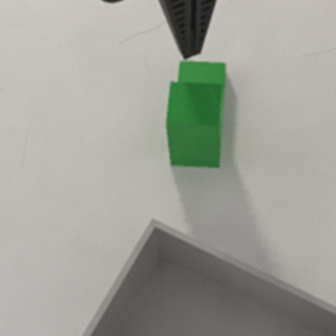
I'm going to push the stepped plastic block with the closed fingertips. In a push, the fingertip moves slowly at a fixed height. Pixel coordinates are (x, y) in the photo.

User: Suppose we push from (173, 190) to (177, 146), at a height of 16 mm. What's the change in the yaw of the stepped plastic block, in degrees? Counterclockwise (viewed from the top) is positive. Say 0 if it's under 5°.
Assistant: -7
